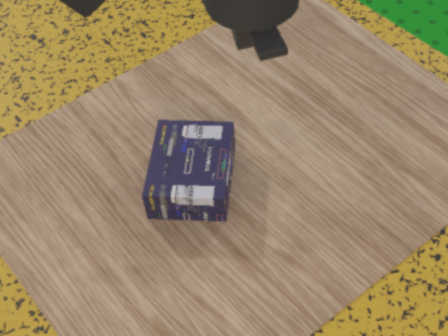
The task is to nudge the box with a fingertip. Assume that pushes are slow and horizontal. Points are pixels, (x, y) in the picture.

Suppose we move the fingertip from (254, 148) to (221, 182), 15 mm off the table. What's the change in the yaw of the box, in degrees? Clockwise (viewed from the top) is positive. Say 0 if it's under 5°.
15
